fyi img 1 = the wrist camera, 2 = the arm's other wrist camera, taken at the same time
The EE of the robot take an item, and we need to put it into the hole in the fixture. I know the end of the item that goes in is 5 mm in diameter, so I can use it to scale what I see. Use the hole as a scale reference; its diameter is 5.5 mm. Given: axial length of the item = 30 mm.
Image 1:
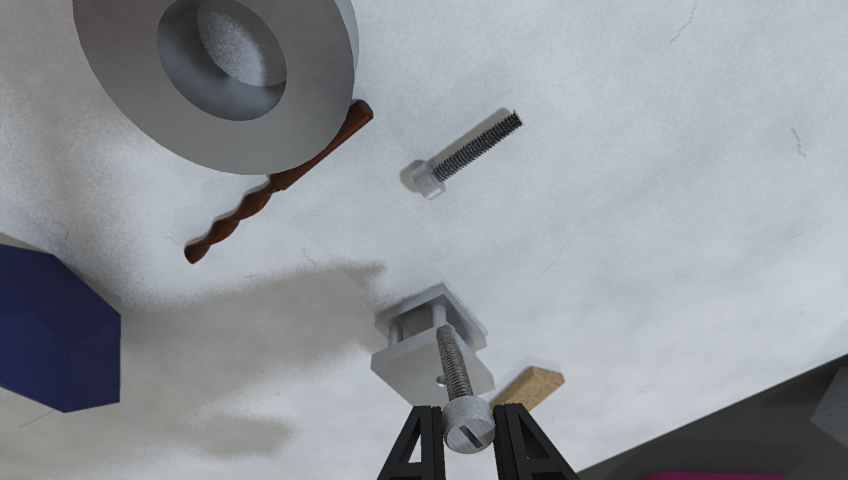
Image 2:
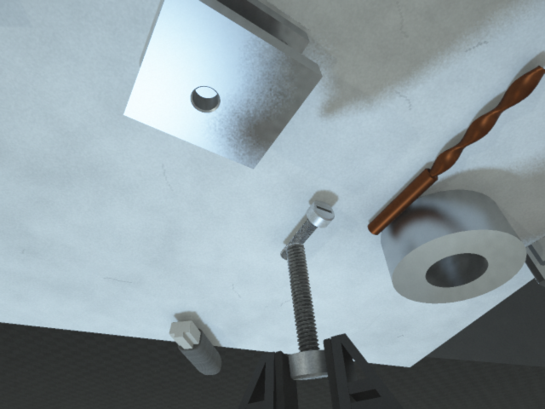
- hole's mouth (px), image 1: [444, 380]
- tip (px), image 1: [445, 332]
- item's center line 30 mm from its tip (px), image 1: [470, 434]
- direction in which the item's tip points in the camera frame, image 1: [-0.10, -0.39, 0.91]
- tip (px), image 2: [294, 246]
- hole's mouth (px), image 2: [205, 99]
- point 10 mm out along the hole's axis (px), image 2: [202, 126]
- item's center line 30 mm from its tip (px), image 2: [312, 375]
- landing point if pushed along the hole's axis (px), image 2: [289, 206]
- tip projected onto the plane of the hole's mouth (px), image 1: [441, 291]
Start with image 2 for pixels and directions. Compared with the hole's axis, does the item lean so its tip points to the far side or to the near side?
near side
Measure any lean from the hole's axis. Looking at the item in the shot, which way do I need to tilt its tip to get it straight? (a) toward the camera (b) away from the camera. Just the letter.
b
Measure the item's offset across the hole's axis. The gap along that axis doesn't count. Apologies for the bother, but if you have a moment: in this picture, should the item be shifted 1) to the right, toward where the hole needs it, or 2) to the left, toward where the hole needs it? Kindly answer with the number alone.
2
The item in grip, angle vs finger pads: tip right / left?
right
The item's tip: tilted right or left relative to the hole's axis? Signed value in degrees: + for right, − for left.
-1
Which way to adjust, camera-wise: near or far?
Near.
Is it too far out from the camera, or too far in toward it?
Too far out from the camera, 34.5 mm.
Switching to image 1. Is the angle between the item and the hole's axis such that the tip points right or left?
left
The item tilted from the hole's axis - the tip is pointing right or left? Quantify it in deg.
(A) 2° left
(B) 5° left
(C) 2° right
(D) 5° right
B
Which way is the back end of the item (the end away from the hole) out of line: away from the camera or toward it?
Toward it
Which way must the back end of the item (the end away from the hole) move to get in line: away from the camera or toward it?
Away from the camera
